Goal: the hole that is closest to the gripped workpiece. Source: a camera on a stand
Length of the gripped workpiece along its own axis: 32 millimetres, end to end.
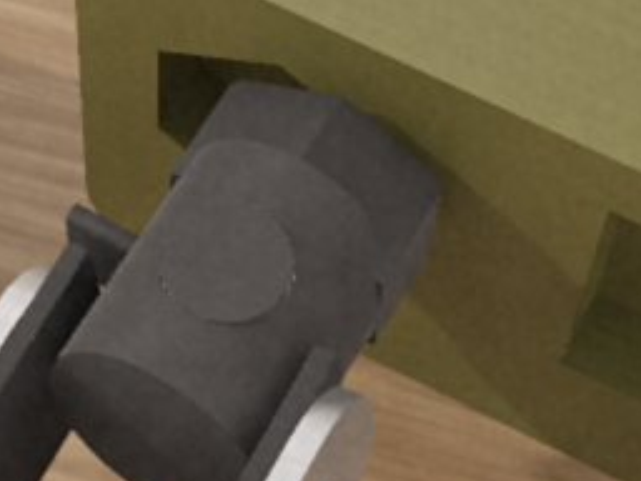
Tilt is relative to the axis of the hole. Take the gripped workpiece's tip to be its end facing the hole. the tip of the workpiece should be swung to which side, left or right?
left

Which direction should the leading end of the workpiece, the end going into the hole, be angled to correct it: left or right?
left

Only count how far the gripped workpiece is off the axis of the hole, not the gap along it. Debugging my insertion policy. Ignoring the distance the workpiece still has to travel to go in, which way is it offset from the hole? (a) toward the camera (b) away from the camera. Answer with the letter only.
a

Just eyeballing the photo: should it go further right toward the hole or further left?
It should go further left.

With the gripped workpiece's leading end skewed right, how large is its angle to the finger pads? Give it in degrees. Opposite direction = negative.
2
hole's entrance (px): [273, 145]
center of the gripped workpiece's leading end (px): [337, 160]
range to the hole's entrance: 23.4 cm
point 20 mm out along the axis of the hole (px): [169, 316]
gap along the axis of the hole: 1.2 mm
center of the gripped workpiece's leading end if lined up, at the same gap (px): [267, 155]
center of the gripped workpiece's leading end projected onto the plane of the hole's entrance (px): [343, 150]
